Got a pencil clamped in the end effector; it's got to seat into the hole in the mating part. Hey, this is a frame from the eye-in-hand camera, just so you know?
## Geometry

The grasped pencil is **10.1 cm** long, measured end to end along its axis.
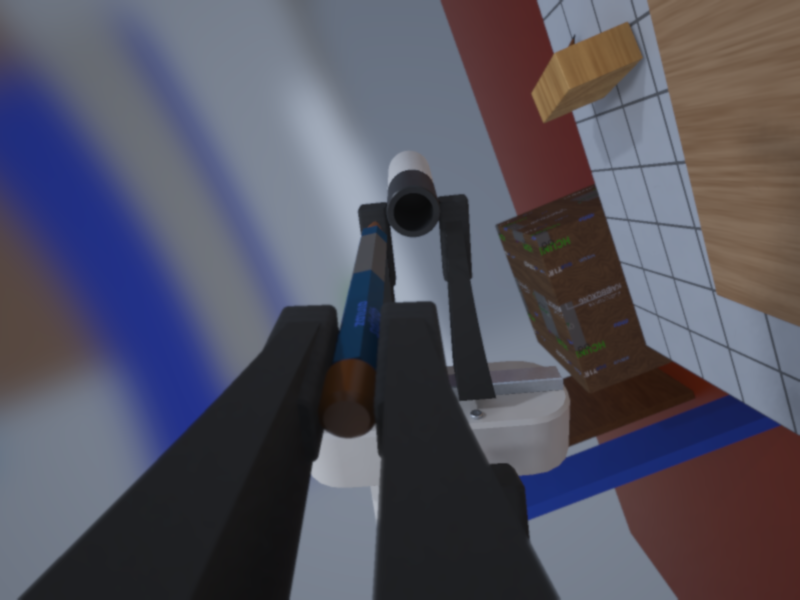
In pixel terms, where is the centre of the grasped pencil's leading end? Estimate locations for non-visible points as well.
x=375, y=221

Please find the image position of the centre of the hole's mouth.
x=413, y=212

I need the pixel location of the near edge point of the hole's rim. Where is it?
x=413, y=192

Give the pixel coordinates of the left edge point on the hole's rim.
x=393, y=212

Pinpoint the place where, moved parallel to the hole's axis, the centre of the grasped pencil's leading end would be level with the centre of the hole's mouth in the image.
x=375, y=219

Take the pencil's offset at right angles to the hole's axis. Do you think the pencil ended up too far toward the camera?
No

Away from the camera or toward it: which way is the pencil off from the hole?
away

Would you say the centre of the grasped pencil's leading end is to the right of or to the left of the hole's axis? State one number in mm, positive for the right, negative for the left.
-12.6

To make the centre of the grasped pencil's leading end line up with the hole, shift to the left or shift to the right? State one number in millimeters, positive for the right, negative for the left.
+12.6

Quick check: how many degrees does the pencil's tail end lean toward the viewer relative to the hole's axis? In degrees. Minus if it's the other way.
+3

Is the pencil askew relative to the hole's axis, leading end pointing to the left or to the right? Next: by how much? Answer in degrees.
0°

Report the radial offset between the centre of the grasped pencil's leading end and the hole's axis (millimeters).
12.8
